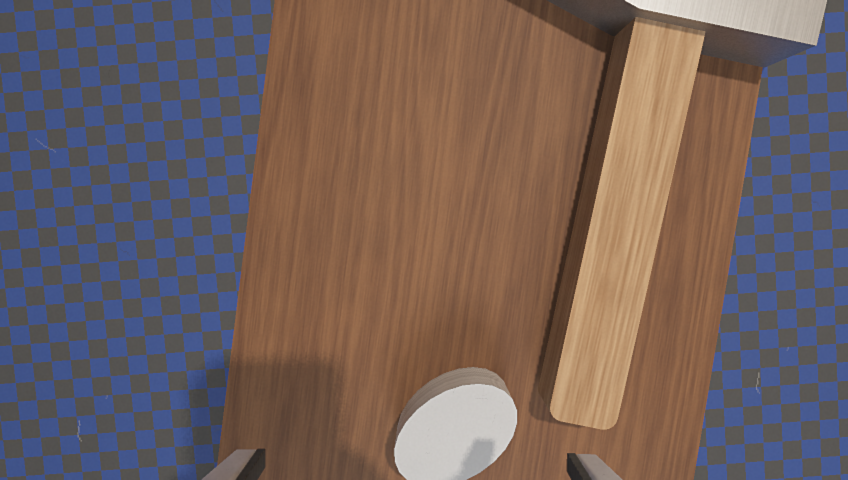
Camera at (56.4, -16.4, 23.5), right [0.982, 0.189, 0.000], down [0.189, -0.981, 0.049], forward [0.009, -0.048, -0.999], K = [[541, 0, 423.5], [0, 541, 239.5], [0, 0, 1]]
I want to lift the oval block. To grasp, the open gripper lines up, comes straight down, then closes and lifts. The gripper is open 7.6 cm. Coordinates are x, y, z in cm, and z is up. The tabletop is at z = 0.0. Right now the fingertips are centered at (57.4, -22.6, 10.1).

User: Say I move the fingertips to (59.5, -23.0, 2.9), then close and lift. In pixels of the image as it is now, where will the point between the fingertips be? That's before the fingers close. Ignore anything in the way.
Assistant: (470, 395)

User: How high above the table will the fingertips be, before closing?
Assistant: 2.9 cm

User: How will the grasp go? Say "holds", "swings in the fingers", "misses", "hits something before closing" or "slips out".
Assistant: misses

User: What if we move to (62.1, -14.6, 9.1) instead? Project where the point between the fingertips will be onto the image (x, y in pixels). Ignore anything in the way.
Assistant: (647, 186)

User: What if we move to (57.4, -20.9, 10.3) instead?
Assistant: (428, 397)

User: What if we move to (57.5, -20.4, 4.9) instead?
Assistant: (435, 332)

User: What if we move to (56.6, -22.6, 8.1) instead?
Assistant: (391, 422)

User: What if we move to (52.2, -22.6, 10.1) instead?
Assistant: (216, 421)

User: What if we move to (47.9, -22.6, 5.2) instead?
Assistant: (146, 343)

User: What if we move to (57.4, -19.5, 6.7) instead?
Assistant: (436, 315)
